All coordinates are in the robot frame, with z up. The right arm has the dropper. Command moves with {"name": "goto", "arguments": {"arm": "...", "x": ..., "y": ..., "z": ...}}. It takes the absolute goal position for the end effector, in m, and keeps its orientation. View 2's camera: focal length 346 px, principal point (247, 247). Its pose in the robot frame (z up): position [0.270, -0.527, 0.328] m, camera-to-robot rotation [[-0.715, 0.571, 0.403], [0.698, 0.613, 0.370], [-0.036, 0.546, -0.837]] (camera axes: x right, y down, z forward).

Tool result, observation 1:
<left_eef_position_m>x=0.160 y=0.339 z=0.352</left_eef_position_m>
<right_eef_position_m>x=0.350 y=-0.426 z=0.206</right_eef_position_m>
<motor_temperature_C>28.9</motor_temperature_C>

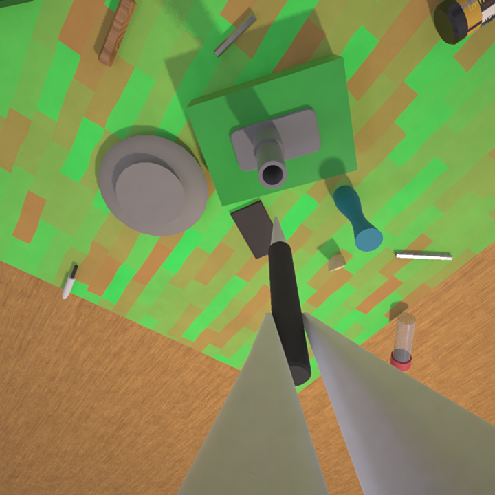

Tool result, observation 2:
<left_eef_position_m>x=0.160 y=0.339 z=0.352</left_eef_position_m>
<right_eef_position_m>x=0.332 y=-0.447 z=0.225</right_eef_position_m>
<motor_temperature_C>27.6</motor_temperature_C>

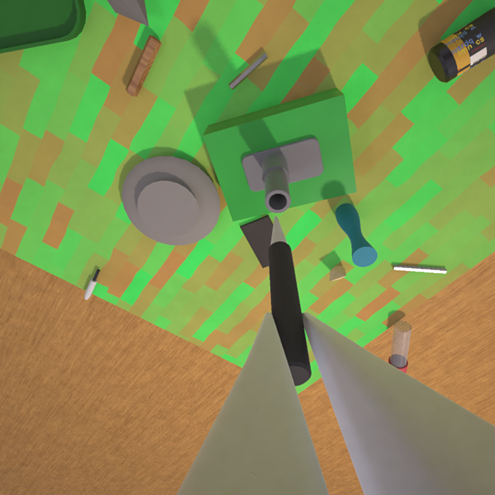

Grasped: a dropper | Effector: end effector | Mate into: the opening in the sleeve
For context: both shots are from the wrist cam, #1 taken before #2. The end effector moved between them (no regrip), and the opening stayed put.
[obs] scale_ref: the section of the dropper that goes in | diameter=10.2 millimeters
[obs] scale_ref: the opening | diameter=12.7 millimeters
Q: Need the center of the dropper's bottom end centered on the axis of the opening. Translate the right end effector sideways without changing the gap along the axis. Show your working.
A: Now at x=0.332 y=-0.447 z=0.225
Move by x=-0.001 y=0.003 z=0.000
x: 0.332 - 0.001 = 0.331
y: -0.447 + 0.003 = -0.444
z: 0.225 + 0.000 = 0.225
Answer: {"name": "goto", "arguments": {"arm": "right", "x": 0.331, "y": -0.444, "z": 0.225}}
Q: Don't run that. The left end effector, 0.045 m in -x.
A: {"name": "goto", "arguments": {"arm": "left", "x": 0.115, "y": 0.339, "z": 0.352}}
